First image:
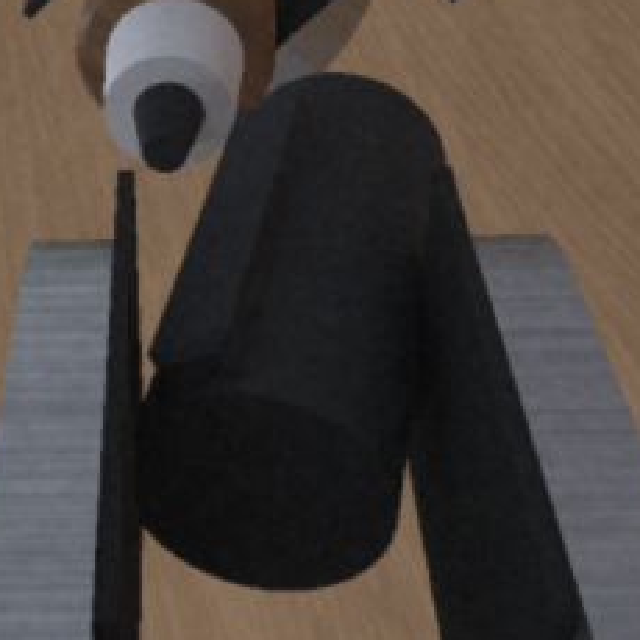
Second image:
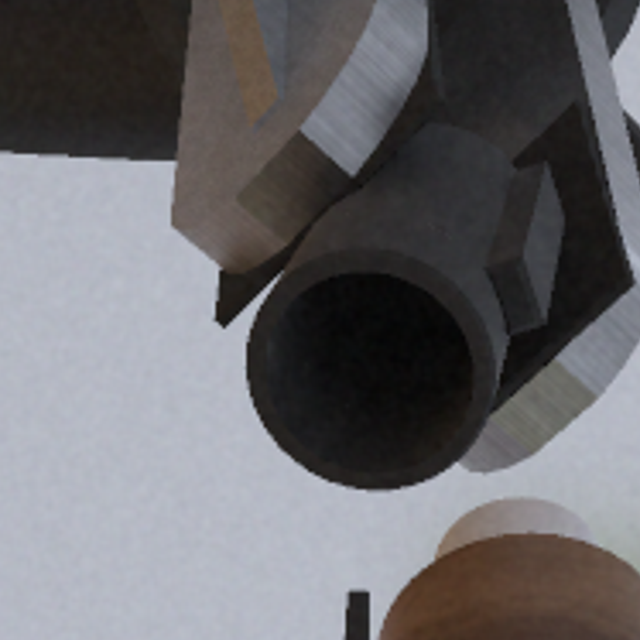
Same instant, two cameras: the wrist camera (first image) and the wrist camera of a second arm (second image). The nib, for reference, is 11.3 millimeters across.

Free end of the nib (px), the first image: (164, 153)
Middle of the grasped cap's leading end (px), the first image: (340, 162)
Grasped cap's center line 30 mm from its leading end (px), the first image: (268, 454)
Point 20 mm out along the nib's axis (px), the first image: (144, 329)
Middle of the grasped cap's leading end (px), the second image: (369, 375)
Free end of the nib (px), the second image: (514, 520)
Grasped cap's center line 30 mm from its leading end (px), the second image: (428, 238)
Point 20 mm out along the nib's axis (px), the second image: (502, 374)
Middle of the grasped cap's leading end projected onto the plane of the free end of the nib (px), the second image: (368, 386)
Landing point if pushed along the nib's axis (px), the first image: (339, 151)
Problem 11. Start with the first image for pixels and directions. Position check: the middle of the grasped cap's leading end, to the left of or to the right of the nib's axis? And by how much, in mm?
Right, 12.9 mm
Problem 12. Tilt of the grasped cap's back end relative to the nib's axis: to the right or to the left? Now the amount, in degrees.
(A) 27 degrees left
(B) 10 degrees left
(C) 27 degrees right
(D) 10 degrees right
B
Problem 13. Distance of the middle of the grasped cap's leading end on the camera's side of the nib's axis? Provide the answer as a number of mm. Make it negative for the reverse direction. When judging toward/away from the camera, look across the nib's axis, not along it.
+0.5
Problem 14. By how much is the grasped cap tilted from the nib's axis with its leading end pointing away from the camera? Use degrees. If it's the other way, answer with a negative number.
0
